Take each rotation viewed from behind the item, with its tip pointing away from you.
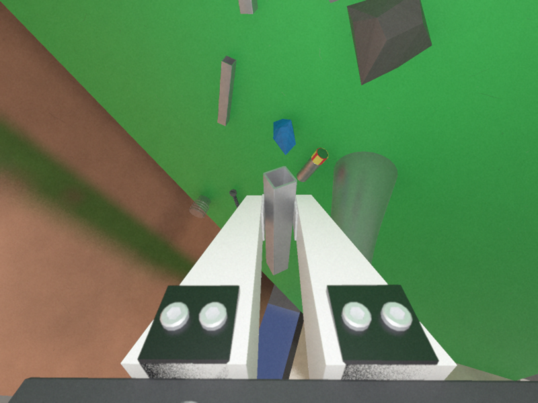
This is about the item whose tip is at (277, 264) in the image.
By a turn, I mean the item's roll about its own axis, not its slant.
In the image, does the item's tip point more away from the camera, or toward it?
Away
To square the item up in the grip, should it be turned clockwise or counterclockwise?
Clockwise
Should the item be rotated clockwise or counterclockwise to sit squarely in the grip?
Clockwise
